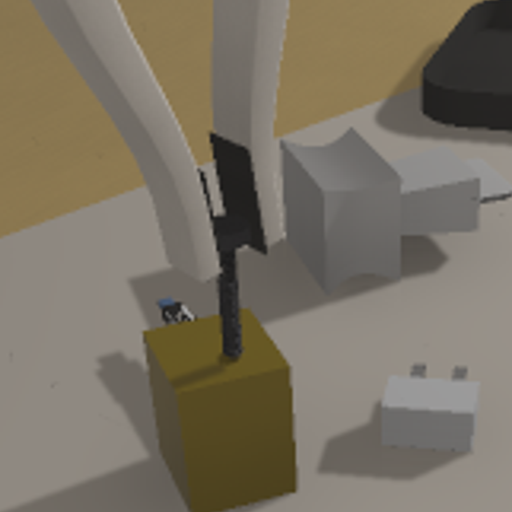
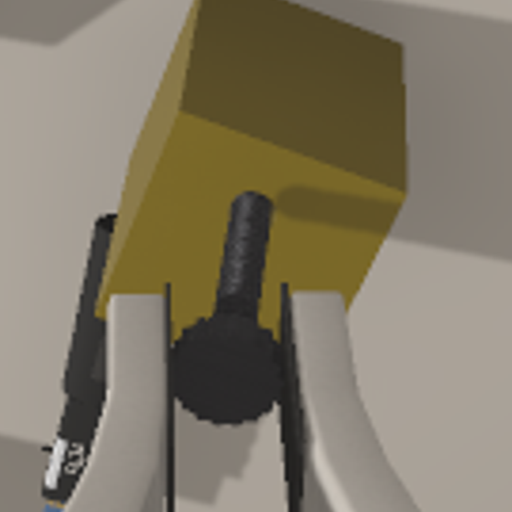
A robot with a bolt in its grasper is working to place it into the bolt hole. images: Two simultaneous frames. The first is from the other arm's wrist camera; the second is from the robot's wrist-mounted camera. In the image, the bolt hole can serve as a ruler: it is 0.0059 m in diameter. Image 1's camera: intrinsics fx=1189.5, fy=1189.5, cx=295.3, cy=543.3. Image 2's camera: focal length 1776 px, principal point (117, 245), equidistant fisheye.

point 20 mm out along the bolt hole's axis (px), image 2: (242, 311)
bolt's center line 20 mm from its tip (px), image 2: (236, 306)
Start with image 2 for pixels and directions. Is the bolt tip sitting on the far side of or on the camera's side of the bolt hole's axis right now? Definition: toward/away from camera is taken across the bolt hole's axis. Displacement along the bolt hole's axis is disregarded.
camera's side
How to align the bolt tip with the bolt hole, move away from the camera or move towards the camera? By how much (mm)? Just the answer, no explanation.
2.6 mm away
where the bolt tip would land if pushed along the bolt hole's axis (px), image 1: (233, 362)
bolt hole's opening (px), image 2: (252, 213)
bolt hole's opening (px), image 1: (227, 358)
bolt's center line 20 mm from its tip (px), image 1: (227, 278)
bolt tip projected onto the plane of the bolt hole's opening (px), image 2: (253, 195)
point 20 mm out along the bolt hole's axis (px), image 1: (220, 285)
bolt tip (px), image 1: (233, 352)
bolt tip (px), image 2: (251, 207)
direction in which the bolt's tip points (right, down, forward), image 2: [0.14, -0.55, 0.82]
